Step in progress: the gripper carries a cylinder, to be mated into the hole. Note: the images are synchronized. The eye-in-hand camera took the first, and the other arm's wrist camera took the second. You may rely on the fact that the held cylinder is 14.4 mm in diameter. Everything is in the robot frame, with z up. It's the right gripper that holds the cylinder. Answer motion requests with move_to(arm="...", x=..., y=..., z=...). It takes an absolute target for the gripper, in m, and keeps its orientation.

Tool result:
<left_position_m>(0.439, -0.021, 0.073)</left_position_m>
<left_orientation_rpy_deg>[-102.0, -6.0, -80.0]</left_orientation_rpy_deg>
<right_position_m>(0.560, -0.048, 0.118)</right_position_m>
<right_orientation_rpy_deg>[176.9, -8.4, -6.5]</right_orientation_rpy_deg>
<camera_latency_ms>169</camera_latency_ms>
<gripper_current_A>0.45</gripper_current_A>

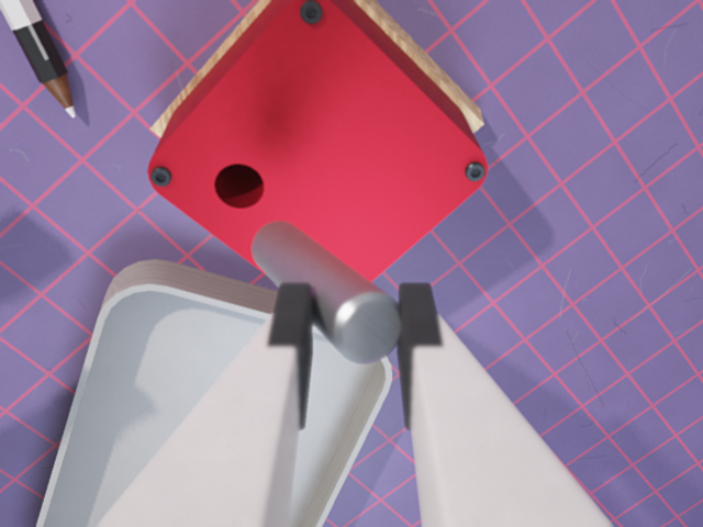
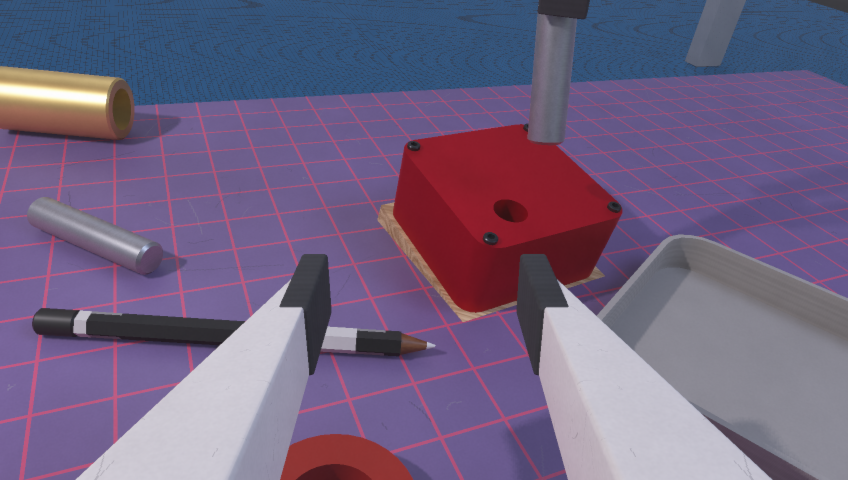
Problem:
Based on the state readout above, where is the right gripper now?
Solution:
(0.560, -0.048, 0.118)
